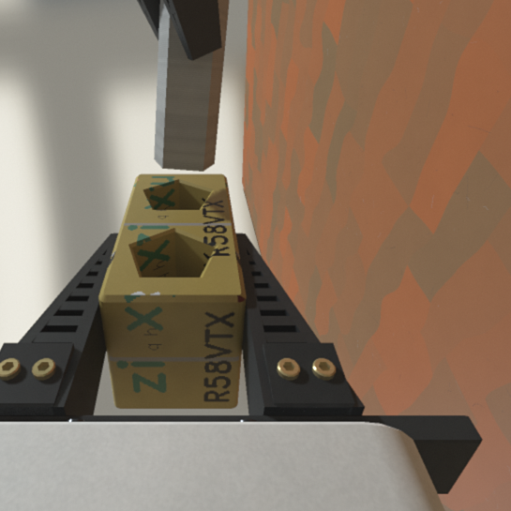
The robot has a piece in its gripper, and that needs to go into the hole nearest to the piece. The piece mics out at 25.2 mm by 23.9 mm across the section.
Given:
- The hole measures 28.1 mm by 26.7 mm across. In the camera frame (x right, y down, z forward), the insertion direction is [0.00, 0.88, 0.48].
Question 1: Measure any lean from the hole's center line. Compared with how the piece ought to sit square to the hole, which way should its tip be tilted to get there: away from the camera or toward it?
Away from the camera
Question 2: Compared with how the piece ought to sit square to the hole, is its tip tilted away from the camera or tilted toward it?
Toward it
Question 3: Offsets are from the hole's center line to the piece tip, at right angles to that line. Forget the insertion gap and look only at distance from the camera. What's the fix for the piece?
Move it toward the camera.
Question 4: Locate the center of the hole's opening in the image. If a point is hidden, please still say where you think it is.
(177, 194)
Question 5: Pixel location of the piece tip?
(183, 163)
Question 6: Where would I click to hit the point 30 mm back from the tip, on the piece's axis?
(188, 86)
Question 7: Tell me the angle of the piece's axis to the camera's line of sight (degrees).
77 deg
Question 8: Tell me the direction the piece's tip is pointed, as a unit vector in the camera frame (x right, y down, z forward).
[-0.07, 0.94, 0.33]
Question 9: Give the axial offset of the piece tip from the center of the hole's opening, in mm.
13 mm
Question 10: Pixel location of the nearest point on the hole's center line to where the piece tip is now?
(177, 165)
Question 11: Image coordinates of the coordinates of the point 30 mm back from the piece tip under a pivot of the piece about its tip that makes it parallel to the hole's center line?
(182, 88)
